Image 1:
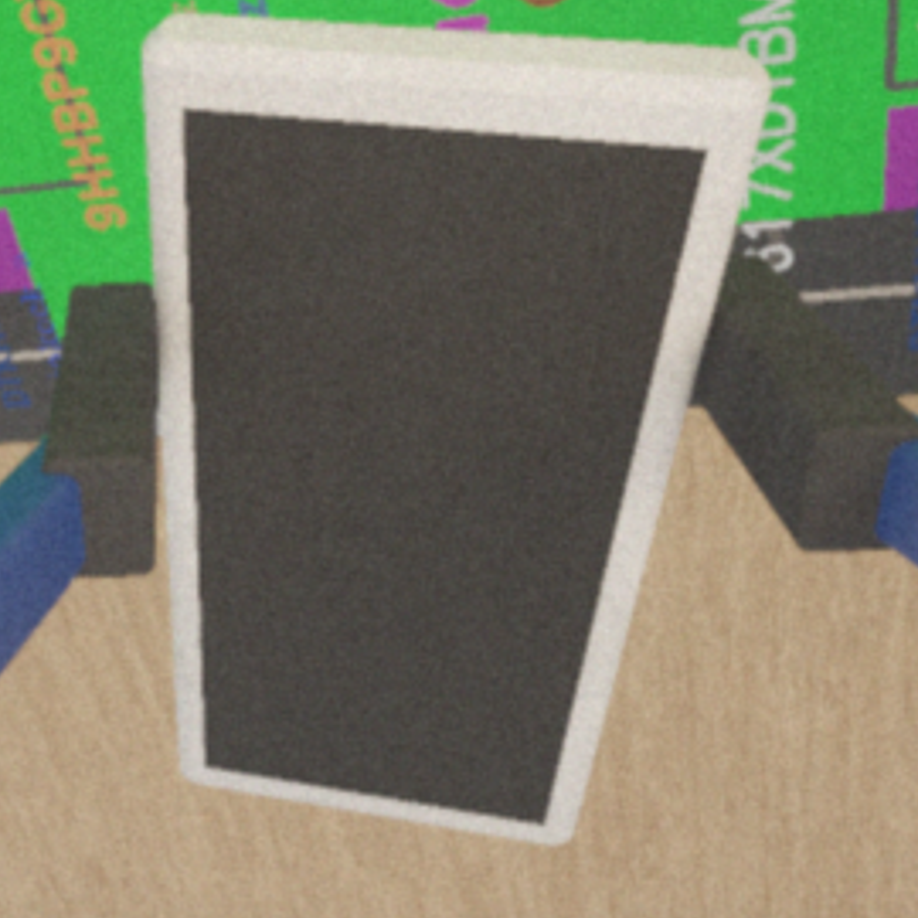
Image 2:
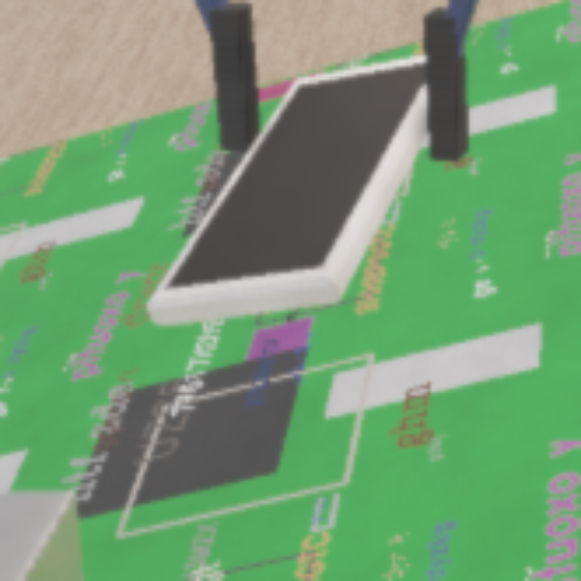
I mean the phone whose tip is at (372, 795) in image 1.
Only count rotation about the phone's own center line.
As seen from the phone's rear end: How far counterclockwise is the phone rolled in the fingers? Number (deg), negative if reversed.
-13.3

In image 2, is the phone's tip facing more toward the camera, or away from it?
Toward

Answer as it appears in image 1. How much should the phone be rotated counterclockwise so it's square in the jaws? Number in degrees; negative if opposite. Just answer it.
+13.3

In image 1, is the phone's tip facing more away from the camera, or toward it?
Away
